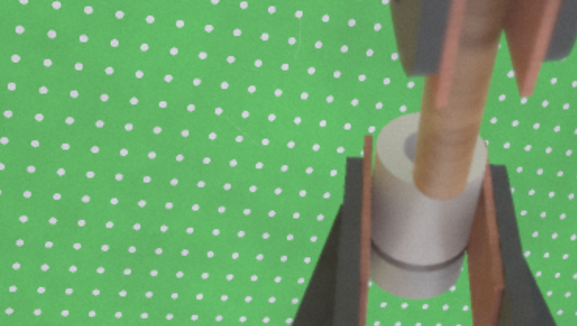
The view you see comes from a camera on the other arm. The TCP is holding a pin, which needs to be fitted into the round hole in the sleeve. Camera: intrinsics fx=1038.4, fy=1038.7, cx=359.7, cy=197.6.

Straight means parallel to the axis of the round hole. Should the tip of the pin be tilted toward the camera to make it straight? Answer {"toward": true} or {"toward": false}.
{"toward": true}
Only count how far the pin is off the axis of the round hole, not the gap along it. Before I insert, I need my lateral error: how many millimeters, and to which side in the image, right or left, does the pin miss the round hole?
2.0 mm, right
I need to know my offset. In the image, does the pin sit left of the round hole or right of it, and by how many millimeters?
Right of it, 2.0 mm
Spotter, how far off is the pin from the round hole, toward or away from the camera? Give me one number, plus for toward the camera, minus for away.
+13.0 mm
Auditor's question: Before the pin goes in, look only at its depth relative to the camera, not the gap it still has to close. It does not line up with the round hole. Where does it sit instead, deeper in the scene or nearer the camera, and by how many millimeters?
Nearer the camera, 13.0 mm
